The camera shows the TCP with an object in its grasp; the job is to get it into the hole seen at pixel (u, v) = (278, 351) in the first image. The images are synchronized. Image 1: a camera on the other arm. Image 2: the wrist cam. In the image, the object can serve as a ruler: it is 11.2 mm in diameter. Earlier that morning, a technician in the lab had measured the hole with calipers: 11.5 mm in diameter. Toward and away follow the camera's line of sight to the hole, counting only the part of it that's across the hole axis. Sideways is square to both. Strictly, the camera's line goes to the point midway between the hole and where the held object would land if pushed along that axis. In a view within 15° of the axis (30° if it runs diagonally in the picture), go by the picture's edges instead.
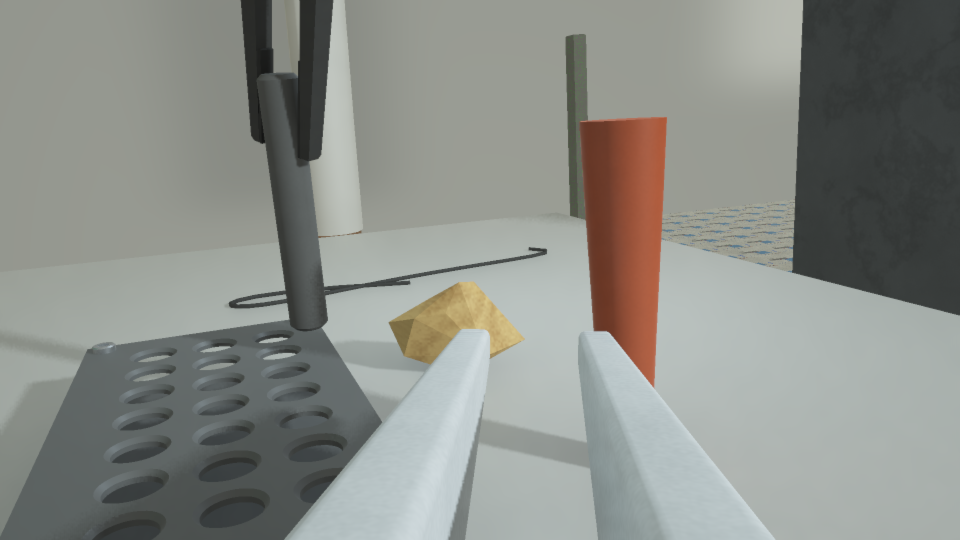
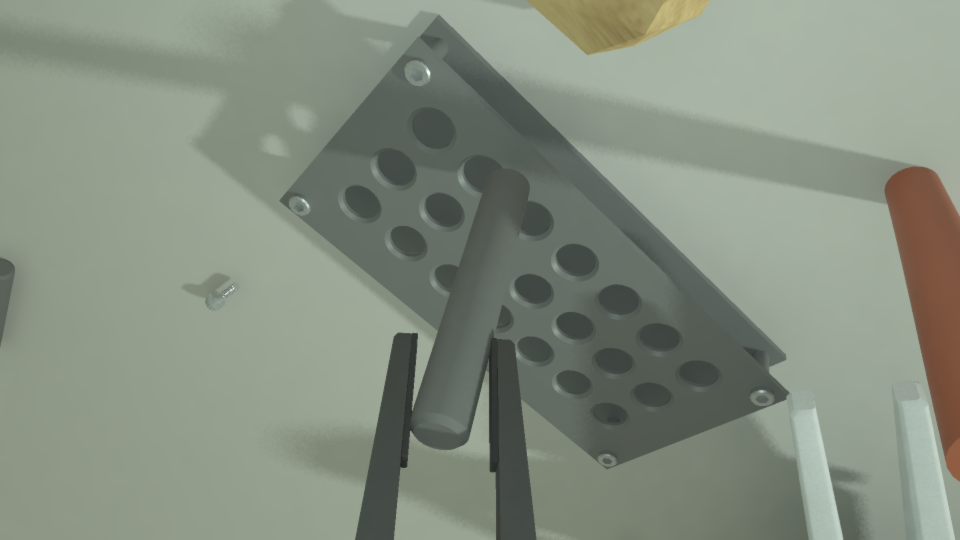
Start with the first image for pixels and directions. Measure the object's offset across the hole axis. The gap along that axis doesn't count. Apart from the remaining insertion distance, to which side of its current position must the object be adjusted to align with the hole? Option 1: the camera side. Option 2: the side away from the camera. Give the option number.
2

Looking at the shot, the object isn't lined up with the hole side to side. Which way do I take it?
Left

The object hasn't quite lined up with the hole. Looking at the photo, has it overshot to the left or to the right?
It has overshot to the right.

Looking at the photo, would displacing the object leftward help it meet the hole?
Yes

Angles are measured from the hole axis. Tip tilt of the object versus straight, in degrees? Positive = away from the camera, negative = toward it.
+7°

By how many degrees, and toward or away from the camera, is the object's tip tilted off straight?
7 degrees, away from the camera.

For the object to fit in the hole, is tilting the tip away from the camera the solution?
No
